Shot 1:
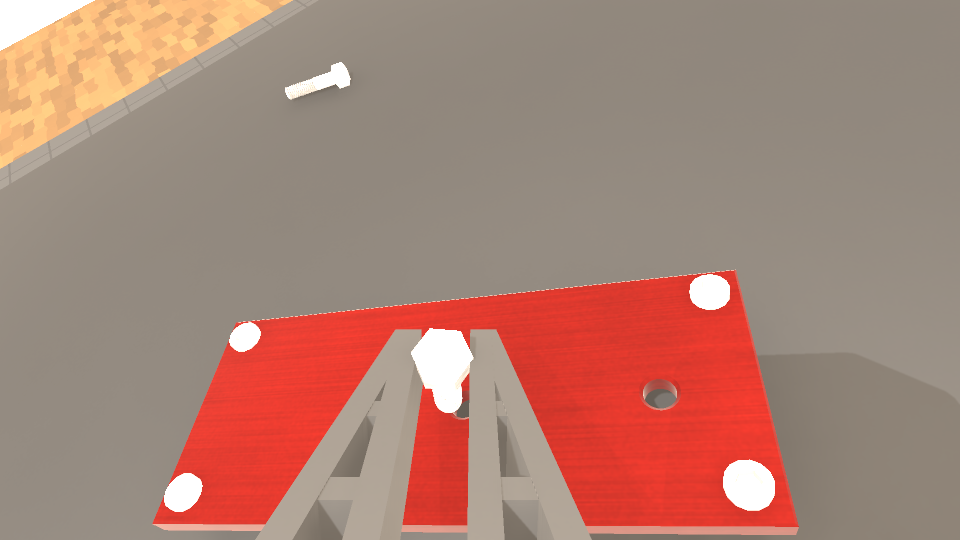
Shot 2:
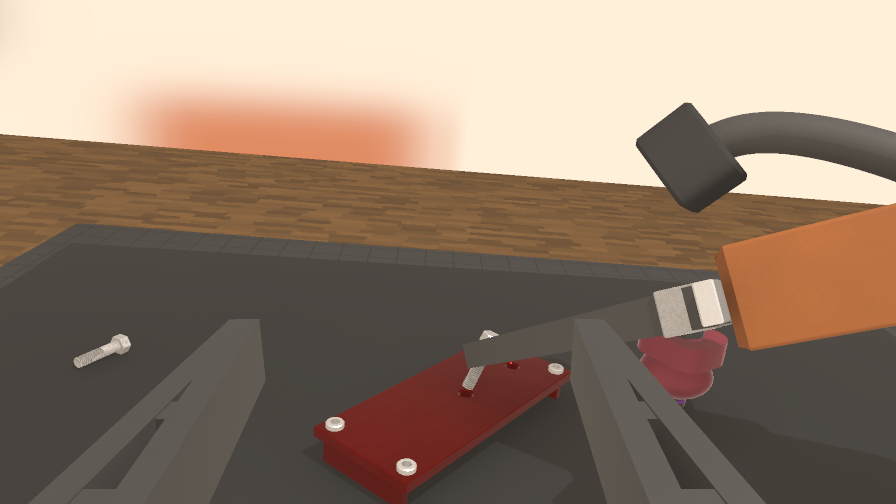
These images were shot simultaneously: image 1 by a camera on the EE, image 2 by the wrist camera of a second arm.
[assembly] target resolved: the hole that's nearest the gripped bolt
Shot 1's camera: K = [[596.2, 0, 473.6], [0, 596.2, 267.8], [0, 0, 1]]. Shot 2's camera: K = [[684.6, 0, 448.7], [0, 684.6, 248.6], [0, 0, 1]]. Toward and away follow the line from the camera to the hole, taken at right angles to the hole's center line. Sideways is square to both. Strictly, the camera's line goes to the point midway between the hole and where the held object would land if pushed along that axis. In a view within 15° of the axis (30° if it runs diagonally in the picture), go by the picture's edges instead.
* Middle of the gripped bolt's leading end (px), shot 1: (448,399)
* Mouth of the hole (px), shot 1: (464,402)
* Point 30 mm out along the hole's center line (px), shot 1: (404,308)
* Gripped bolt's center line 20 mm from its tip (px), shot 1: (443,364)
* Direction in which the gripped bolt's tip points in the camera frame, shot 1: [0.00, 0.46, 0.89]
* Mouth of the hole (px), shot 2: (465,393)
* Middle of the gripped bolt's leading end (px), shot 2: (467,386)
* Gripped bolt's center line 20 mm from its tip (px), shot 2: (489,345)
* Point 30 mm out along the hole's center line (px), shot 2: (472,327)
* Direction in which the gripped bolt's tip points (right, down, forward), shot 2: [-0.43, 0.88, 0.19]
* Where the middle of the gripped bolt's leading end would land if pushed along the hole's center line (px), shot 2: (466,395)
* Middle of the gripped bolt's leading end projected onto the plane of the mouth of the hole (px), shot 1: (455,410)
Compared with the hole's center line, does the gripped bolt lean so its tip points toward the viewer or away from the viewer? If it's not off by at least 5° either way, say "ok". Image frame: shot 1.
Away
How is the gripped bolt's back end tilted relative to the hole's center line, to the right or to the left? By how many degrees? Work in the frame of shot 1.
Right, 7°
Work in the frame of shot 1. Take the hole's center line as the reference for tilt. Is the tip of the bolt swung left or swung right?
It's swung left.
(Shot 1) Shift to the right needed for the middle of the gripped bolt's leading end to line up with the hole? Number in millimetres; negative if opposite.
+2
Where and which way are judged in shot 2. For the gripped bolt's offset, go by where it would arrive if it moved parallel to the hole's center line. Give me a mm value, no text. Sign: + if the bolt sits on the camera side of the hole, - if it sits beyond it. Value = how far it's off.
2
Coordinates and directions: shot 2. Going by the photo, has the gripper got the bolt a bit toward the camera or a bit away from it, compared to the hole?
A bit toward the camera, 2 mm.
